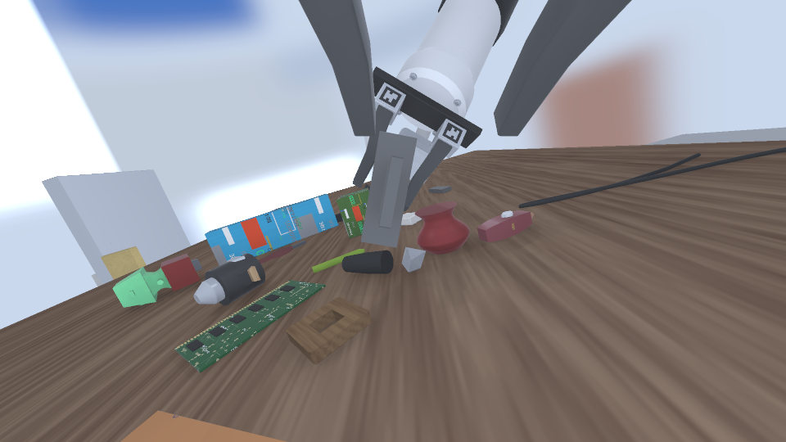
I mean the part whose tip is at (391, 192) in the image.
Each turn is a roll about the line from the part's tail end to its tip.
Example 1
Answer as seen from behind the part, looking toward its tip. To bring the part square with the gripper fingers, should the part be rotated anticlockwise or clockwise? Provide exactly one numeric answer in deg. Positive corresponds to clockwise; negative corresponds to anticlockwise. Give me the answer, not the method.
-17.8
